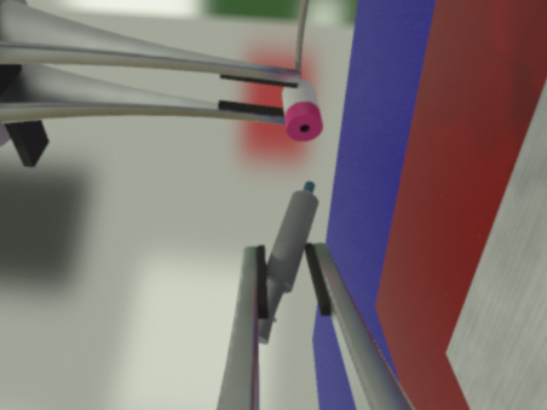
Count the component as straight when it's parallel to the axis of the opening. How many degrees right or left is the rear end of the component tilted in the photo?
21° left.
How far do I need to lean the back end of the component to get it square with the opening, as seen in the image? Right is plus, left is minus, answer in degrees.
21°
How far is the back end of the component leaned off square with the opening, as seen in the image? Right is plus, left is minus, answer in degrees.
-21°
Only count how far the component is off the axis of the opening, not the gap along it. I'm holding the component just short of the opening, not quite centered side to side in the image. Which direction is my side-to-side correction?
Rightward.
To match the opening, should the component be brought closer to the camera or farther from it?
Closer
